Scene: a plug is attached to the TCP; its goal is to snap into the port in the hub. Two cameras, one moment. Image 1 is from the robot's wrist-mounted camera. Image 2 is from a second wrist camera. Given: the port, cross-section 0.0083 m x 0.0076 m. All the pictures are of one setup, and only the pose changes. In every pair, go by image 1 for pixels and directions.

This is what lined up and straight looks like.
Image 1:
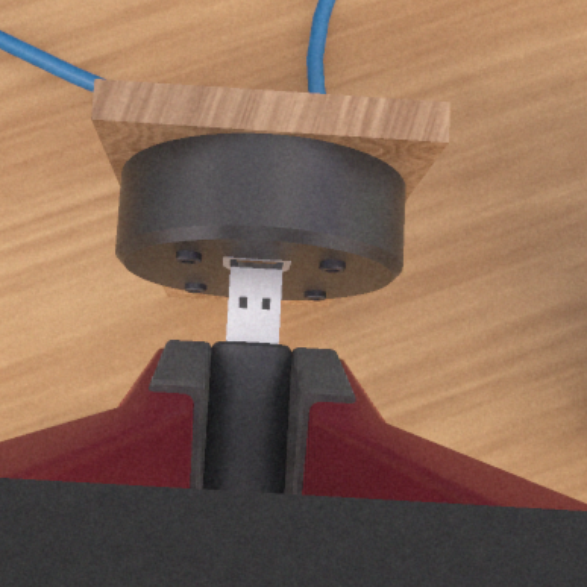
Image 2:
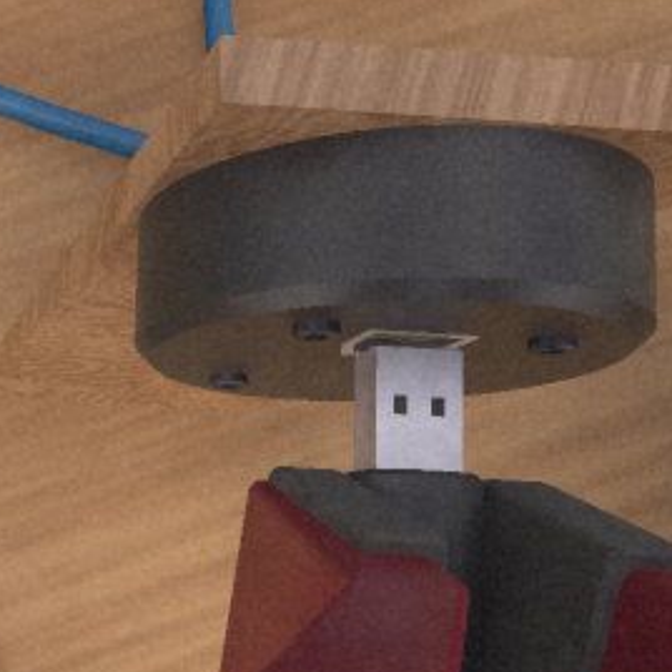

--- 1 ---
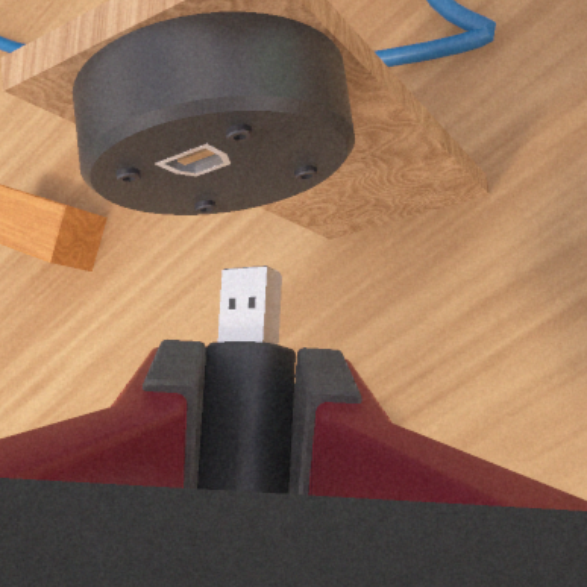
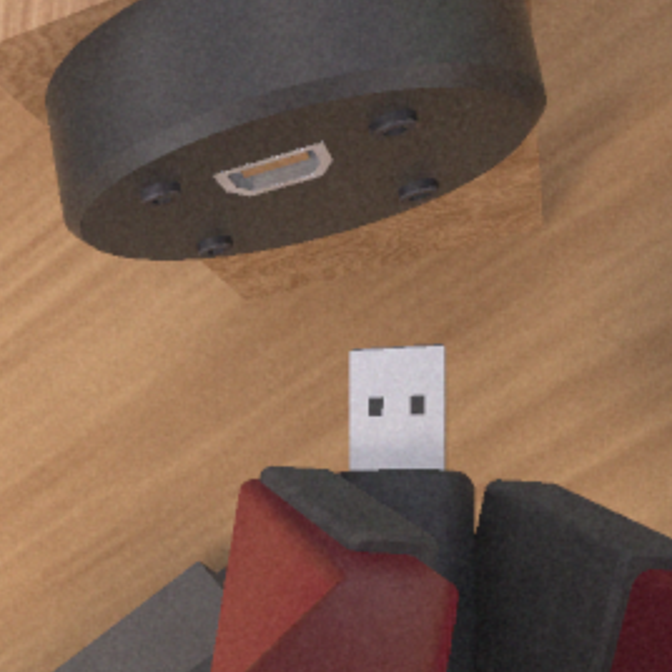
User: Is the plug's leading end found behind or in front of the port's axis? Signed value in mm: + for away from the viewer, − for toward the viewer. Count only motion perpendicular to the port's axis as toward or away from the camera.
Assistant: -3.2

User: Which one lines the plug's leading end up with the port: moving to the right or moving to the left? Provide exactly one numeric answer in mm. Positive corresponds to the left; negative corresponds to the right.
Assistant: 7.2
